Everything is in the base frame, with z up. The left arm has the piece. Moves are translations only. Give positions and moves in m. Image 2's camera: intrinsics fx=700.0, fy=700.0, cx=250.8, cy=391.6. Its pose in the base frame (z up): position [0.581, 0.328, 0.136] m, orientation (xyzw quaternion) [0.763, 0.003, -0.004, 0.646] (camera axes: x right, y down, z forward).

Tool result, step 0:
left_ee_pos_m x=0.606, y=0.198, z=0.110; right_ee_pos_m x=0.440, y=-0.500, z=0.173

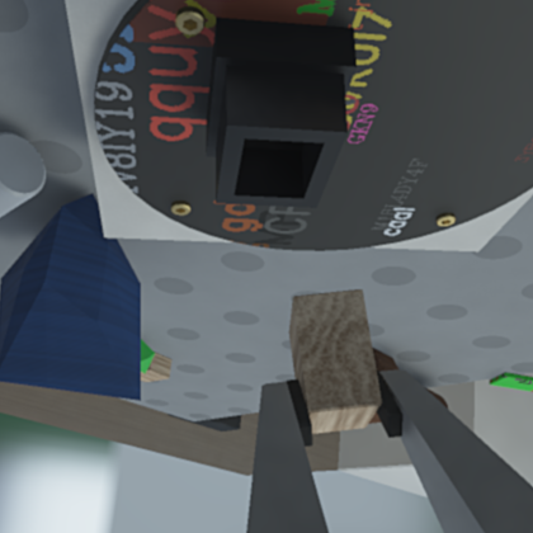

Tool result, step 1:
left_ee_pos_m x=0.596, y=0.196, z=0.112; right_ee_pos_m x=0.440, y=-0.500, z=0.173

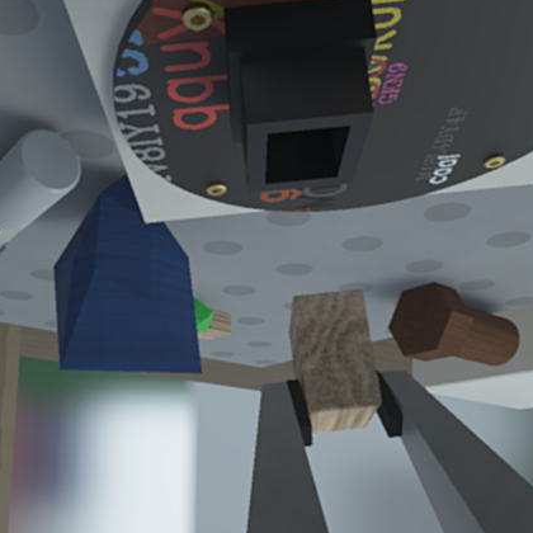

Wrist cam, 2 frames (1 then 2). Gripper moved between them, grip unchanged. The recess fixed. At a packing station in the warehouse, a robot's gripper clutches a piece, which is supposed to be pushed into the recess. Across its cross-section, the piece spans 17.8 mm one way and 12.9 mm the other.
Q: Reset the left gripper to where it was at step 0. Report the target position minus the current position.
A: x=0.010, y=0.002, z=-0.002
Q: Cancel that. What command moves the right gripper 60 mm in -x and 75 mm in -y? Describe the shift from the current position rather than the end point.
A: x=-0.060, y=-0.075, z=0.000
